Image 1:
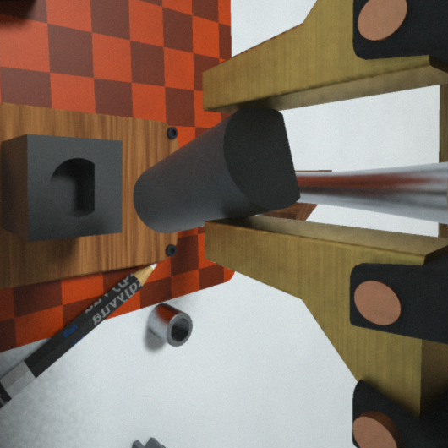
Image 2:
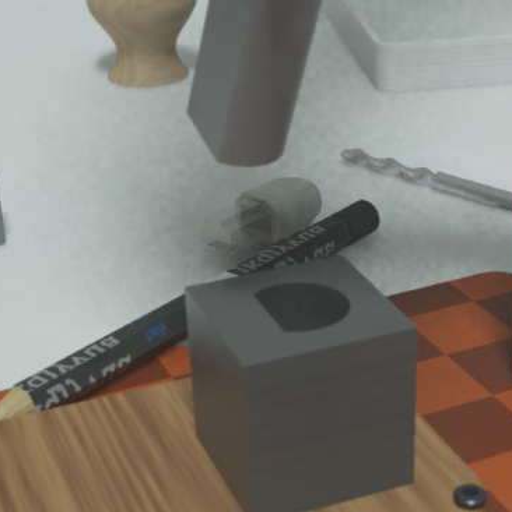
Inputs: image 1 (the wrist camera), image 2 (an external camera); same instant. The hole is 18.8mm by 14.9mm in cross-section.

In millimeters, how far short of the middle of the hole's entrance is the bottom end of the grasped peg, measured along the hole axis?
33 mm
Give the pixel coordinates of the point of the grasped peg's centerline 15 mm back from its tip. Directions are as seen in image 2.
x=249, y=54
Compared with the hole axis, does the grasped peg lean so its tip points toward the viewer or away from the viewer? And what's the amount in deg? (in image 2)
10.2° away
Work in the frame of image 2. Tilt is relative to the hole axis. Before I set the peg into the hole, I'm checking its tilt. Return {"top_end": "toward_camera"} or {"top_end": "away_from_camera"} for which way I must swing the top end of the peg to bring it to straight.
{"top_end": "away_from_camera"}
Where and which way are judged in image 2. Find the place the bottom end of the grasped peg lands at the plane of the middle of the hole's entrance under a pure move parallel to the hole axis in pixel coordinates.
x=240, y=312
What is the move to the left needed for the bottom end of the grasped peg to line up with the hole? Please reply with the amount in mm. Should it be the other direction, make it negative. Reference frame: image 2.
-10
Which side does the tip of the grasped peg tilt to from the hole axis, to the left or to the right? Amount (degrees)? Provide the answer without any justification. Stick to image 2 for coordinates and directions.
14.0° left
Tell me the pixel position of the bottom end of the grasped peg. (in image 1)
x=165, y=198
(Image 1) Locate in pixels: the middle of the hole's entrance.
x=78, y=187
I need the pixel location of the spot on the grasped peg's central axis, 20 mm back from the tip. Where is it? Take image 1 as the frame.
x=206, y=181
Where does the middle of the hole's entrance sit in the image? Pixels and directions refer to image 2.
x=297, y=306
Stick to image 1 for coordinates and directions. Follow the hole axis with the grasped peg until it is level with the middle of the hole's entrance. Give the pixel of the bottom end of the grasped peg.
x=106, y=193
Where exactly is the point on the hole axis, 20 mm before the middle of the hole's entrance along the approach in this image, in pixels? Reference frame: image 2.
x=294, y=201
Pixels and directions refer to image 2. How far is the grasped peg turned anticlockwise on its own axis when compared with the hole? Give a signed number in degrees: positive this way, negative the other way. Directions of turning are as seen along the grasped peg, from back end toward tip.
+2.0
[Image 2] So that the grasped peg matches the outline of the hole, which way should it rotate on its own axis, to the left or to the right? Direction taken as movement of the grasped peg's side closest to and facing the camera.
left
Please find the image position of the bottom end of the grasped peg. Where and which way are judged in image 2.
x=230, y=136
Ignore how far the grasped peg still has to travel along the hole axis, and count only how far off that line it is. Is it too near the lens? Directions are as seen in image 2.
Yes
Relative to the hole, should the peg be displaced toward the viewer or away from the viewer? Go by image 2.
Away from the viewer
